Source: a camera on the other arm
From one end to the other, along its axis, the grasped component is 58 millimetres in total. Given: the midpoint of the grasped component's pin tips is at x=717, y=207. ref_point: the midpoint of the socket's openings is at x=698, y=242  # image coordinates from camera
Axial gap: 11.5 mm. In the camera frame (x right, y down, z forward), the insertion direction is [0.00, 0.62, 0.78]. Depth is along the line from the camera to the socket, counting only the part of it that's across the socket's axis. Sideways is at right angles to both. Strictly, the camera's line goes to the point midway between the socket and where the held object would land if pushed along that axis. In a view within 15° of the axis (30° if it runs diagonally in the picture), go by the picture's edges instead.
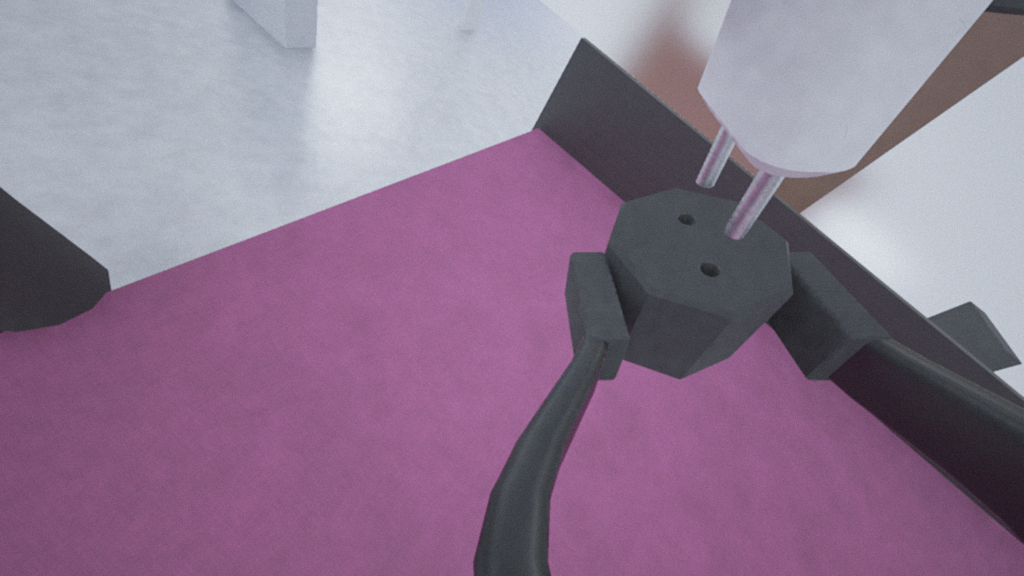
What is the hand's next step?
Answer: It's lined up and straight, so slide it straight in.
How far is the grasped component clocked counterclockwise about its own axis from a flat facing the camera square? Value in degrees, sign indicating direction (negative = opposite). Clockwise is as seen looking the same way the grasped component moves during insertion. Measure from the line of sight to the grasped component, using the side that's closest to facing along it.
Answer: 35.6
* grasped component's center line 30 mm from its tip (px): x=793, y=71
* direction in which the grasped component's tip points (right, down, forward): [0.00, 0.63, 0.78]
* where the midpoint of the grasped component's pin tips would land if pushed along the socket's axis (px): x=698, y=242
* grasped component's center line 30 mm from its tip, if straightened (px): x=794, y=71
